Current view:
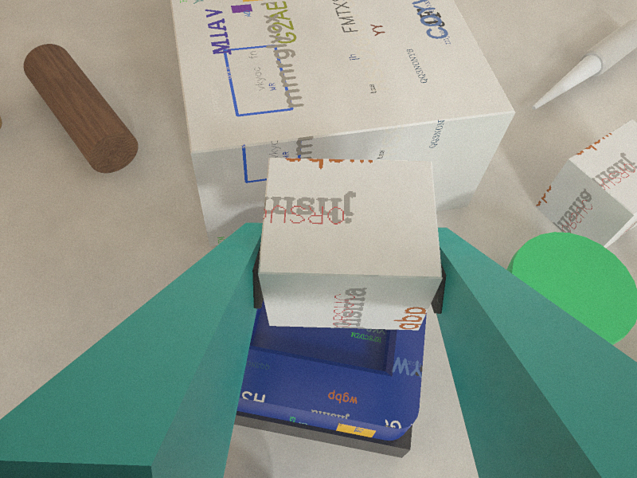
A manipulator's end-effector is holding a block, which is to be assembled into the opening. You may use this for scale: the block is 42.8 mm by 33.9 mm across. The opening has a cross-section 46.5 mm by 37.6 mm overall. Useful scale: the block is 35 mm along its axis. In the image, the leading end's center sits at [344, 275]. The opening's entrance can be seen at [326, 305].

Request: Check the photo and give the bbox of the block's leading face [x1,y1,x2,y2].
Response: [269, 225, 418, 330]
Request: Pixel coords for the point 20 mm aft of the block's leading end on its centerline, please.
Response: [347, 243]
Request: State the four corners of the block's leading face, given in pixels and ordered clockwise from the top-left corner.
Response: [277, 225], [411, 228], [418, 330], [269, 326]
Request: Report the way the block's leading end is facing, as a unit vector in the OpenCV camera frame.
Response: [0.01, 0.49, 0.87]
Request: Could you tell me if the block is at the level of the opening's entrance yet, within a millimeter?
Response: No
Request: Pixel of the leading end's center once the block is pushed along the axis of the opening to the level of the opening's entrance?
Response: [335, 312]
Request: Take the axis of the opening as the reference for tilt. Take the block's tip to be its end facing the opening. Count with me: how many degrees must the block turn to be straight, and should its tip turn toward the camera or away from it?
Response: 3 degrees, toward the camera.
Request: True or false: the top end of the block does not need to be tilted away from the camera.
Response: False
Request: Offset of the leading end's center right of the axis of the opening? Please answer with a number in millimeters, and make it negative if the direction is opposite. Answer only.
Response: 3.6
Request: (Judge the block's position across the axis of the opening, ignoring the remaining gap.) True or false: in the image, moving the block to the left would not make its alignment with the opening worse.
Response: True
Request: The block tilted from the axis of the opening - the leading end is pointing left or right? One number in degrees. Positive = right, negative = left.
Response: 3
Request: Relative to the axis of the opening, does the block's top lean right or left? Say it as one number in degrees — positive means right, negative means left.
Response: -3
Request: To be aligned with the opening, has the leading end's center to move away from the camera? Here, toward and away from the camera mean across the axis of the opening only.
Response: Yes
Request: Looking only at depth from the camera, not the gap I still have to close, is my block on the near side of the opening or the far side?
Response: It's on the near side.
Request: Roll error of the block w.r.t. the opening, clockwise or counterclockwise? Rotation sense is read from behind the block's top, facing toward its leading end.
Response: Counterclockwise
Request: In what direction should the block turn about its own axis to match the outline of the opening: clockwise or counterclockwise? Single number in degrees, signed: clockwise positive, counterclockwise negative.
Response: 8
